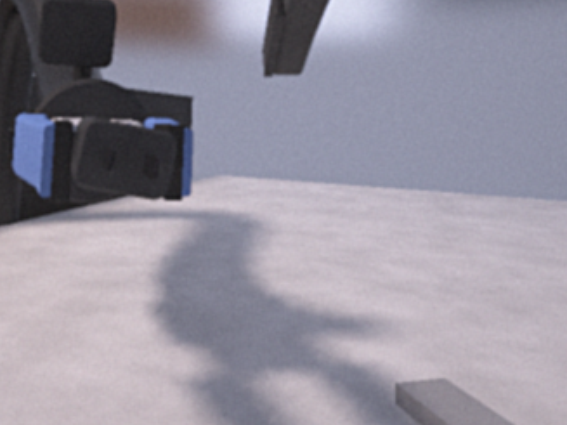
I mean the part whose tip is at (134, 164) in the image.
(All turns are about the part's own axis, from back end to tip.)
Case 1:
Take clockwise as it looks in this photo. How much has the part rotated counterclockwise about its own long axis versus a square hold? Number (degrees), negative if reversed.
-10
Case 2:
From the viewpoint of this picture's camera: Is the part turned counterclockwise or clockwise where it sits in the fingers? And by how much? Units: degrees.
Clockwise, 10°
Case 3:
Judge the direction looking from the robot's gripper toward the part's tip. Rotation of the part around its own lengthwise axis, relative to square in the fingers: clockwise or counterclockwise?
Counterclockwise
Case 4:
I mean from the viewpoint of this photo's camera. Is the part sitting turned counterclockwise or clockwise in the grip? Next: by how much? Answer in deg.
Clockwise, 10°
